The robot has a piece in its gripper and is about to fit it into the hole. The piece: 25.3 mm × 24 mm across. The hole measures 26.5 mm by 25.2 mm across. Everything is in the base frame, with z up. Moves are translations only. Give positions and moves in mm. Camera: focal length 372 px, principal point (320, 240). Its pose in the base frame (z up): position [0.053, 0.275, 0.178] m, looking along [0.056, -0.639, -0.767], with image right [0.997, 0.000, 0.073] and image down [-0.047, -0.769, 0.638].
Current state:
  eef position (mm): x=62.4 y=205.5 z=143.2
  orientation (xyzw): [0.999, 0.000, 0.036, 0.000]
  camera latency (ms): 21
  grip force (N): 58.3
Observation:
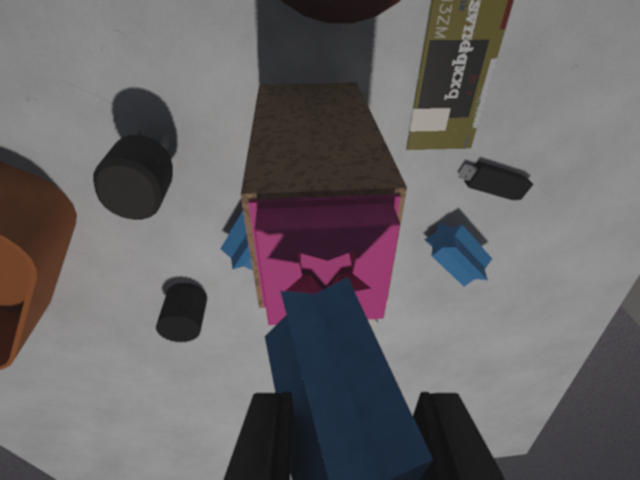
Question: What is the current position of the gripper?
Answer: x=62.4 y=205.5 z=143.2

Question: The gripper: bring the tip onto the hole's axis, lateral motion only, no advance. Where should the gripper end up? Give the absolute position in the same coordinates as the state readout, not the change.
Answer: x=67.0 y=198.9 z=143.2

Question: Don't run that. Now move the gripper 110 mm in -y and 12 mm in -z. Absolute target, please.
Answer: x=62.4 y=95.5 z=131.2

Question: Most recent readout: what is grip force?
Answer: 58.3 N
